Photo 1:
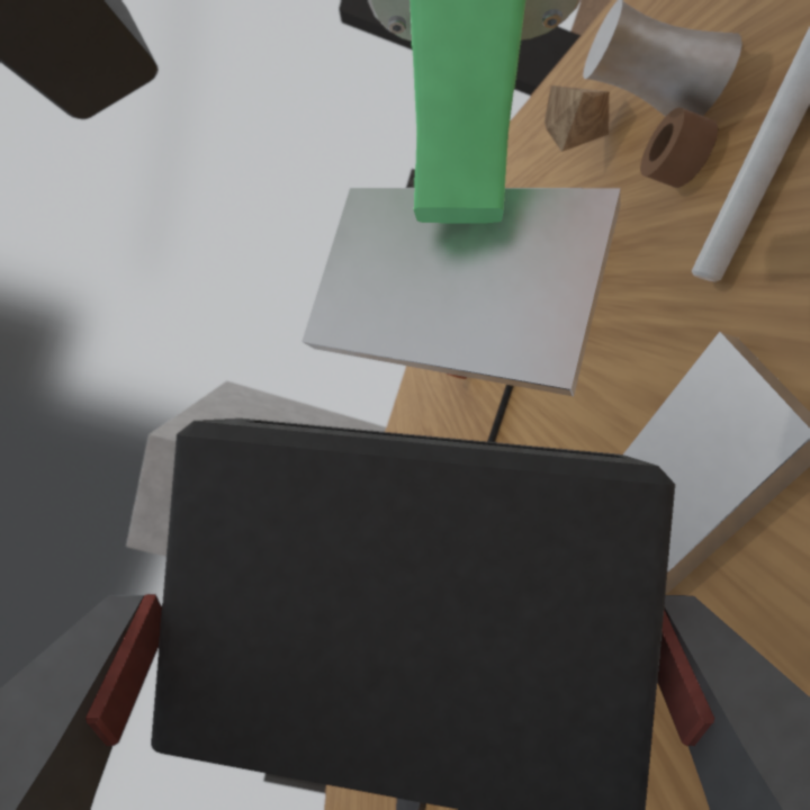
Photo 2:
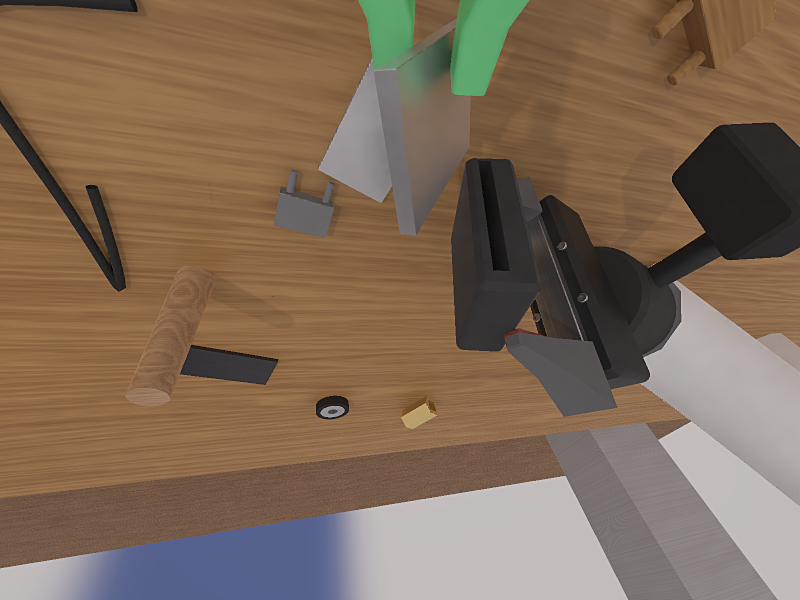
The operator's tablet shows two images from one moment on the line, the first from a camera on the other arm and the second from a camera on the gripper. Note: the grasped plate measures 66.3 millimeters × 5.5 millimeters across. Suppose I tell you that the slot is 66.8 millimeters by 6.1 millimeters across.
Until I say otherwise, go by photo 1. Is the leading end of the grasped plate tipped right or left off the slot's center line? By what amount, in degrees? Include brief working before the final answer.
Leading end at (422, 366)
30 mm back along its center line: (457, 245)
If it were straight, that would be at (434, 234)
The difference has a component of 23.8 px right
At about 4.35 px/mm, that's 23.8 / 4.35 = 5.5 mm
Its back end leans asin(5.5 / 30) = 11° that way, so its leading end points left
Answer: left, 11°
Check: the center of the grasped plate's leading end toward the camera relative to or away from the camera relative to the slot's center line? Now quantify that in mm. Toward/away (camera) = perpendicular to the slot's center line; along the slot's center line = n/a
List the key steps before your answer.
Photo 1: leading end at (422, 366), slot at (428, 438)
Photo 2: leading end at (440, 183), slot at (491, 208)
Let g be the gap along the axis, d the offset away from photo 1's camera, and s the offset to the right in photo 1
s ≈ -2.3 mm
In photo 1 it looks 16.0 mm out along the axis: 1.0 g + 0.07 d = 16.0
In photo 2 it looks -21.0 mm across the axis (right is positive): -0.93 d - 0.38 s = -21.0
Solving: g = 14.4 mm, d = 23.5 mm
Answer: away, 23.5 mm
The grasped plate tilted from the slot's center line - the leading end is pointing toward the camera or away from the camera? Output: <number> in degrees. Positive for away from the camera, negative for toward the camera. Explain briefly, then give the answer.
If it were straight, the grasped plate would be seen about 94° from end-on
It's seen about 101° from end-on
Its back end leans 101 - 94 = 7° away from the camera, so its leading end points toward the camera
Answer: -7
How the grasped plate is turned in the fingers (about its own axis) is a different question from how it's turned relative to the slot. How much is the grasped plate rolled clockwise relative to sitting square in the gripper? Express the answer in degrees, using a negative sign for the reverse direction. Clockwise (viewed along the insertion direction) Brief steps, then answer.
Across its leading end, its midline runs from (307, 345) to (572, 393)
Square in the fingers, that would run from (286, 331) to (568, 404)
So it's rolled about 20° clockwise
Answer: +20
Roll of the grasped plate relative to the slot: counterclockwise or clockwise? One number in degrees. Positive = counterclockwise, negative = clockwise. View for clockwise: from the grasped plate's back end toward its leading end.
-19
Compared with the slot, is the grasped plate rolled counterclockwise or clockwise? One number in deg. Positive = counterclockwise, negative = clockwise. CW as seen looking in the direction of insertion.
-19
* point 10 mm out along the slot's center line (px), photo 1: (433, 382)
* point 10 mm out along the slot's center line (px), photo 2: (498, 188)
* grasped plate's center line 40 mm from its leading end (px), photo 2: (434, 50)
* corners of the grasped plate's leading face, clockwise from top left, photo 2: (456, 146), (469, 147), (416, 236), (399, 233)
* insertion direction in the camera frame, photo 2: [0.00, 0.54, 0.84]
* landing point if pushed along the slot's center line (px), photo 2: (436, 213)
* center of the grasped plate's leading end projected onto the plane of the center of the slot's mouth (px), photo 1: (417, 429)
